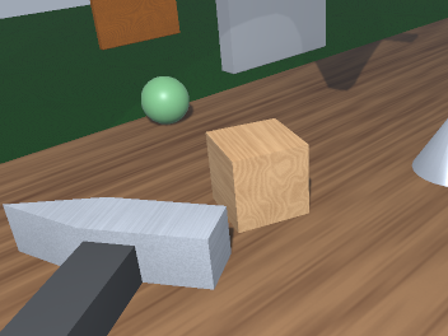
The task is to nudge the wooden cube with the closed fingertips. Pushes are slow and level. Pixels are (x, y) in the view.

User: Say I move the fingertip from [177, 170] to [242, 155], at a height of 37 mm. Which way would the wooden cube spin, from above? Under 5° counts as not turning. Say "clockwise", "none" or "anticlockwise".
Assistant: none
